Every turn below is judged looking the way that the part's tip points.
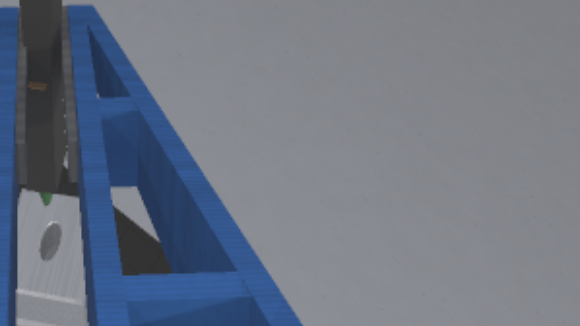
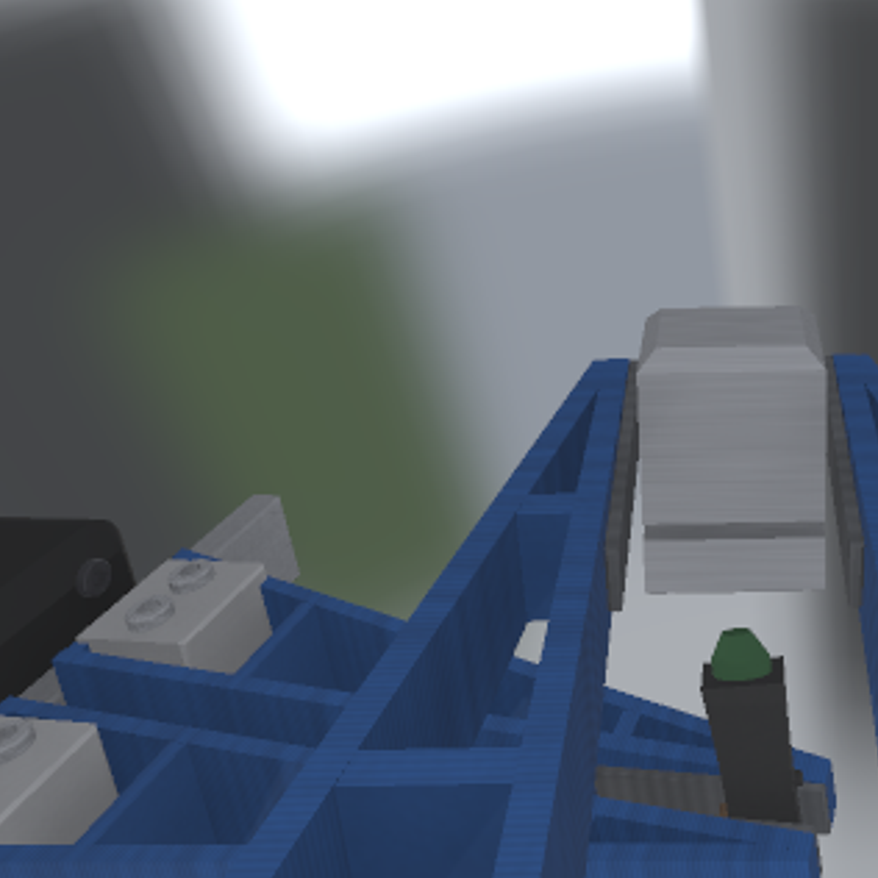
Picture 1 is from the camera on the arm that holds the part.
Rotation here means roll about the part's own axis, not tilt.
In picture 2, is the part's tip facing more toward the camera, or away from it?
toward
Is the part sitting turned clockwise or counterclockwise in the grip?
clockwise
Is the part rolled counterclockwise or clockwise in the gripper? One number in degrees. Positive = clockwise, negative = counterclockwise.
+12
